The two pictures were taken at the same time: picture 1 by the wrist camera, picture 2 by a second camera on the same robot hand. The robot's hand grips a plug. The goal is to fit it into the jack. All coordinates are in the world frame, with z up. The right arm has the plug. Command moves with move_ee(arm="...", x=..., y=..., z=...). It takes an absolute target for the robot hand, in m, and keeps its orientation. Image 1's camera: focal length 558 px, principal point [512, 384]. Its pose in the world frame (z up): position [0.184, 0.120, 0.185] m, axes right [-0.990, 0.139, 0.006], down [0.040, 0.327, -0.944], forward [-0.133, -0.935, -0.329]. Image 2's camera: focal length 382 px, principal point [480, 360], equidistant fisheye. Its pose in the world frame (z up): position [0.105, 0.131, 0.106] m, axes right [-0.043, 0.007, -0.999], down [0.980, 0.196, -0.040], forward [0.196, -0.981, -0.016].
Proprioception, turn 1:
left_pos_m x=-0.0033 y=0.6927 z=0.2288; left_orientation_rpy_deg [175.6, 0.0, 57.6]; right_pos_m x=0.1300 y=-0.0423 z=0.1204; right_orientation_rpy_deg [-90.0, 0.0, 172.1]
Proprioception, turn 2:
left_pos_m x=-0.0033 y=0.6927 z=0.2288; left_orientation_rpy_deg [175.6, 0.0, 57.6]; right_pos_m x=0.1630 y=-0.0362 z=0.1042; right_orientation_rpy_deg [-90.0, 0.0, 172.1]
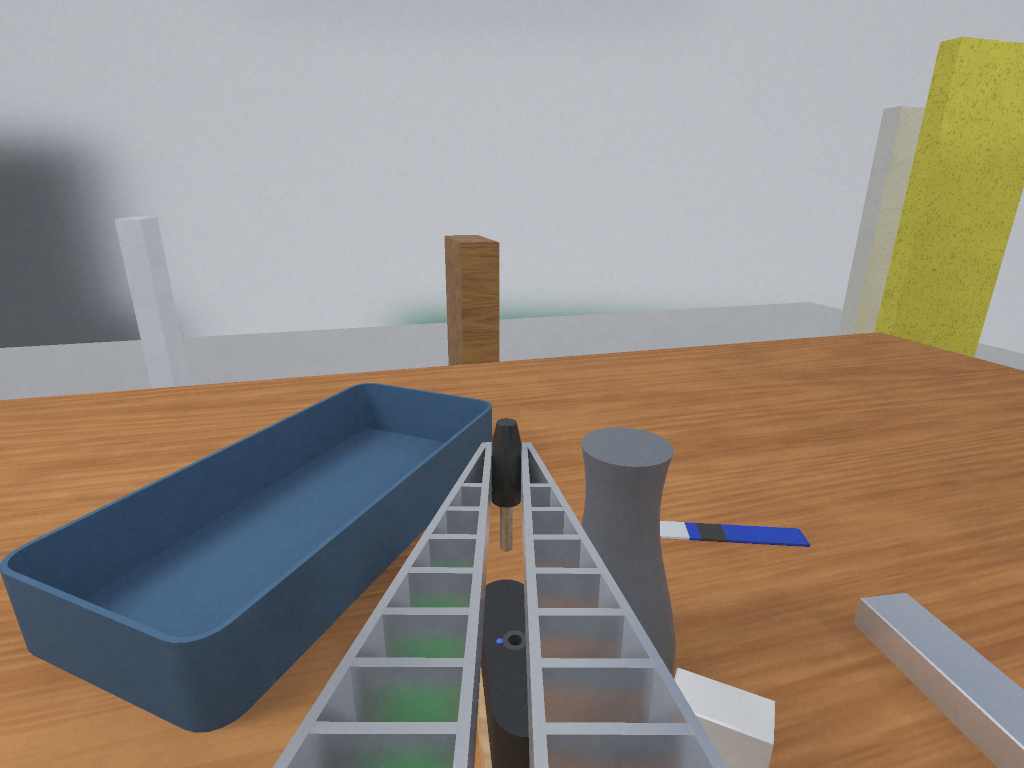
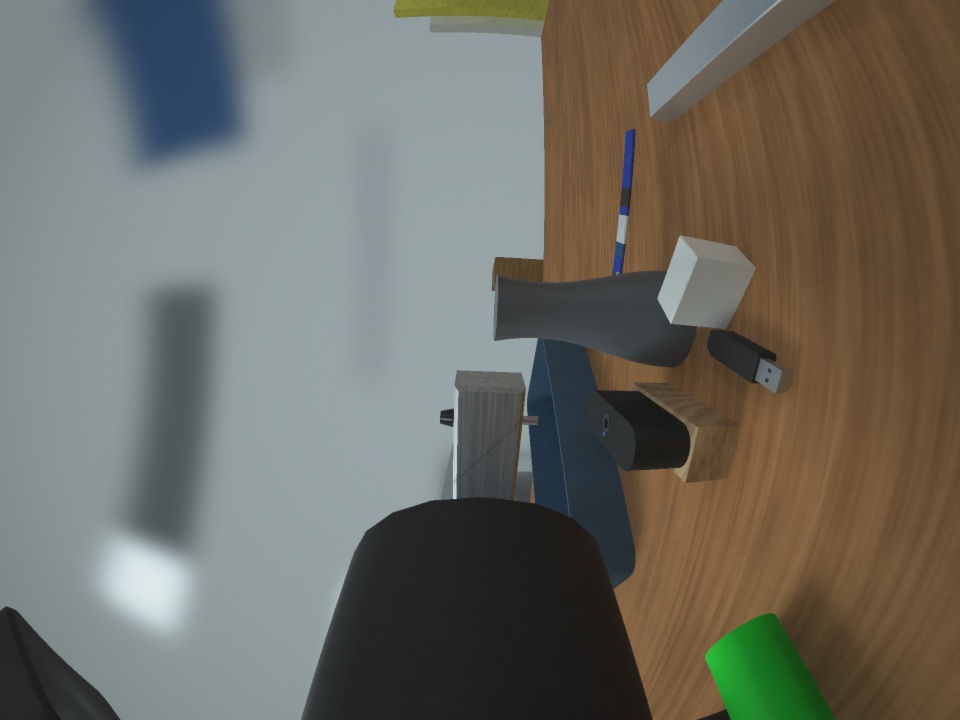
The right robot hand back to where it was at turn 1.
move_ee(arm="right", x=0.1300, y=-0.0423, z=0.1204)
